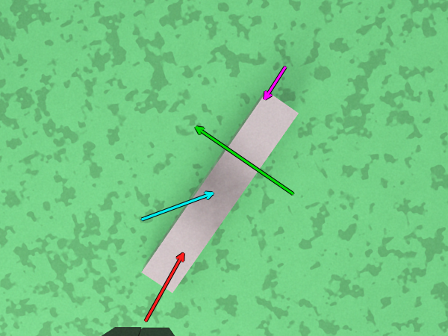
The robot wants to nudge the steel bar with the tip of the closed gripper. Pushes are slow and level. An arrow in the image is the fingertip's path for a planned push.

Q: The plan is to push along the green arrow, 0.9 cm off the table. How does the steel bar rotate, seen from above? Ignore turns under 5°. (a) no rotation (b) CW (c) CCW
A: c
